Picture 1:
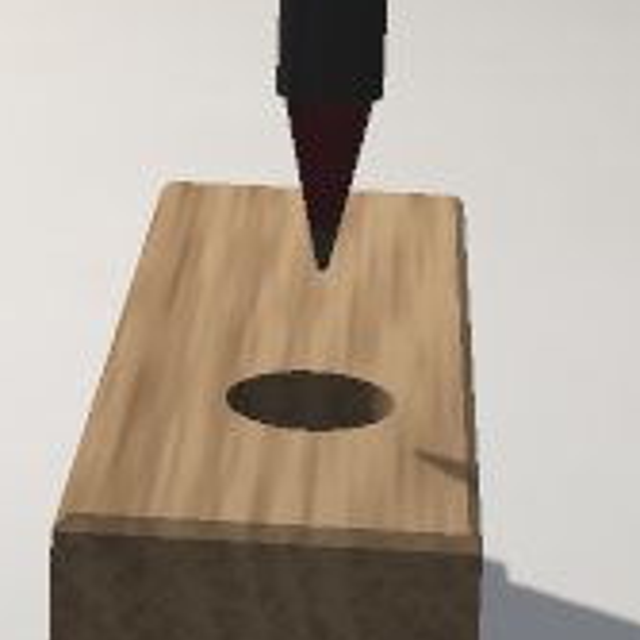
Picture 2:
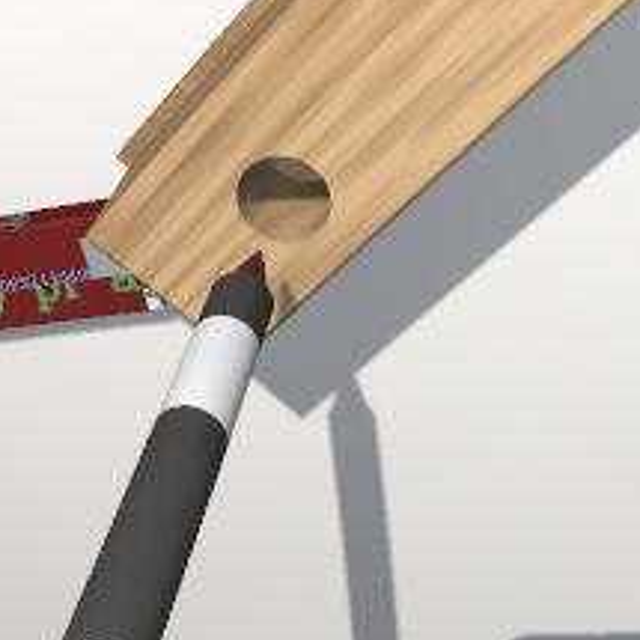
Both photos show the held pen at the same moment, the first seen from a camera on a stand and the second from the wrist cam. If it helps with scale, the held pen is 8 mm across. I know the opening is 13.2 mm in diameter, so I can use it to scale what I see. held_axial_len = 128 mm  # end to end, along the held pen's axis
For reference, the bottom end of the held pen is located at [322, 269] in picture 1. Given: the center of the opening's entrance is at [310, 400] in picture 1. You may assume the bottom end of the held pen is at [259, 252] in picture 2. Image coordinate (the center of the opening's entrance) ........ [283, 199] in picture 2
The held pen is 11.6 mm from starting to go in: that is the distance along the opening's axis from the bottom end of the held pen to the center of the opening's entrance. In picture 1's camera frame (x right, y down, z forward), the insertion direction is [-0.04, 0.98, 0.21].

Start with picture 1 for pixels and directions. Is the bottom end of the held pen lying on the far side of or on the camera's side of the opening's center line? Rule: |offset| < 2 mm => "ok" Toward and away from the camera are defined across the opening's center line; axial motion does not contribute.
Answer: camera's side
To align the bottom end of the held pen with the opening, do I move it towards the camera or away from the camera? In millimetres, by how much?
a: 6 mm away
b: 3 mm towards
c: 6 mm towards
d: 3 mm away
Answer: d
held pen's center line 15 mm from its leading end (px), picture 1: [330, 76]
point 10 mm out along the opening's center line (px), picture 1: [315, 276]
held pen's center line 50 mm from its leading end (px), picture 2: [177, 471]
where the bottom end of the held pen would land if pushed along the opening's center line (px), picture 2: [272, 216]
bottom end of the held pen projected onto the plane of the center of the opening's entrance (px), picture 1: [316, 414]
